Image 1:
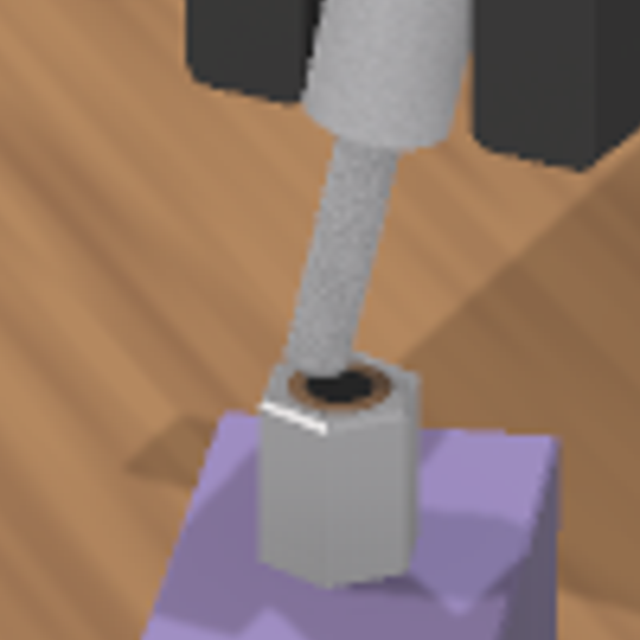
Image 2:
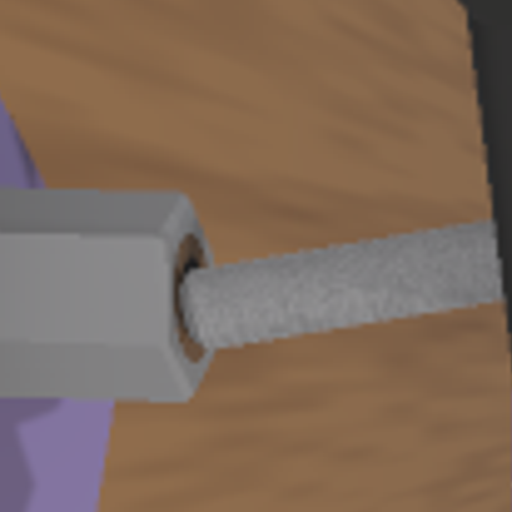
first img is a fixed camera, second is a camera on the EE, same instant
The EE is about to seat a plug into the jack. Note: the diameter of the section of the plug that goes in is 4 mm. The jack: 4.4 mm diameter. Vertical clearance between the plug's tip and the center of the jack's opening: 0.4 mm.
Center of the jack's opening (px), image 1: x=339, y=386
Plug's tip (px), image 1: x=314, y=366
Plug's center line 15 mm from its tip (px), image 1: x=365, y=155
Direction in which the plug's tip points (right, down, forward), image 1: [-0.14, 0.83, 0.54]
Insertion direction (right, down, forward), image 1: [0.07, 0.84, 0.53]
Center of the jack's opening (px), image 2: x=192, y=298
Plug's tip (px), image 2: x=188, y=312
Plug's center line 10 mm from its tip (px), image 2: x=381, y=279
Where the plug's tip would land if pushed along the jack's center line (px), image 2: x=180, y=312
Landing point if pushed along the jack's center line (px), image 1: x=314, y=372

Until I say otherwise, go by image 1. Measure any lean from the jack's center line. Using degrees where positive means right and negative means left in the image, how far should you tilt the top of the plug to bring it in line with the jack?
-12°

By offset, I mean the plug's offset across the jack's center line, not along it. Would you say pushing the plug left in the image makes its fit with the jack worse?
Yes

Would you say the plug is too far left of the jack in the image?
Yes

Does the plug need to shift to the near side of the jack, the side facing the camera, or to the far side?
near

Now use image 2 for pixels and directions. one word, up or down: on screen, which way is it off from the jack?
down

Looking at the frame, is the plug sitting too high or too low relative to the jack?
Too low

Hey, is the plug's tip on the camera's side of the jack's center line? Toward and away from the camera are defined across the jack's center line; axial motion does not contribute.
Yes
